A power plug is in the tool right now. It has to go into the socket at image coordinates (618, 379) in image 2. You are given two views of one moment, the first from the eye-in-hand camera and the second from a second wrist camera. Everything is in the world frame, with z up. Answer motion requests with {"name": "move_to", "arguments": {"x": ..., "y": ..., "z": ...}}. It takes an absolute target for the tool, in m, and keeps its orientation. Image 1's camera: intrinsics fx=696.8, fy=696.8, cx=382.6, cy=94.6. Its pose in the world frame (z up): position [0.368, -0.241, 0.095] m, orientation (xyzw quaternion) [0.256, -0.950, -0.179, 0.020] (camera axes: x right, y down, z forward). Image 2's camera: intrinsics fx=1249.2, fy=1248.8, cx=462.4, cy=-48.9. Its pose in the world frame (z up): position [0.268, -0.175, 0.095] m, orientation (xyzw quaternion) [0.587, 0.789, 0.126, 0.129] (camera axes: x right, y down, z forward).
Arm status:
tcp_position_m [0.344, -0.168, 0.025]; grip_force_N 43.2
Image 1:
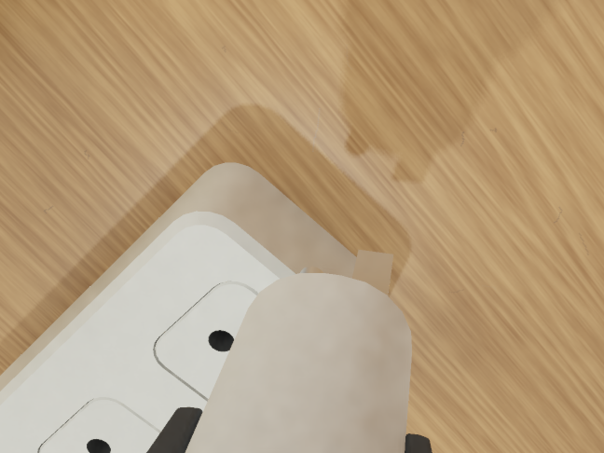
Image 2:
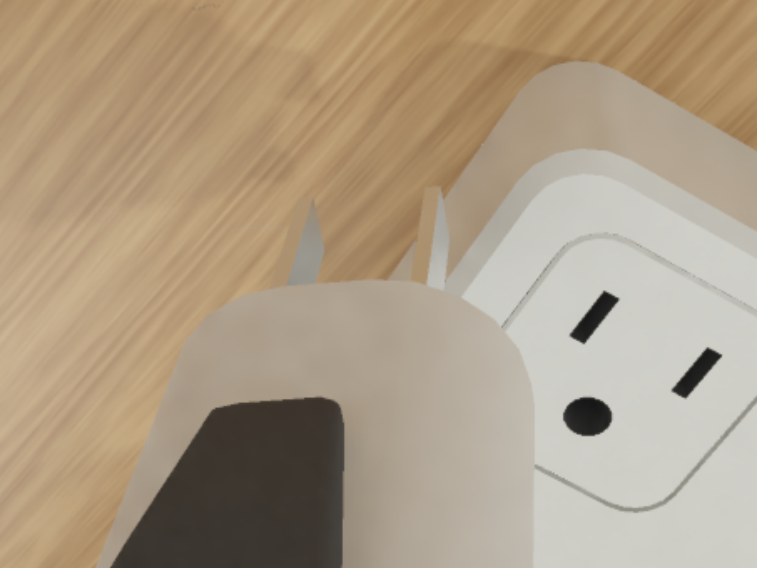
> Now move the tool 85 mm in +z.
{"name": "move_to", "arguments": {"x": 0.344, "y": -0.168, "z": 0.110}}
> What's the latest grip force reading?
43.2 N
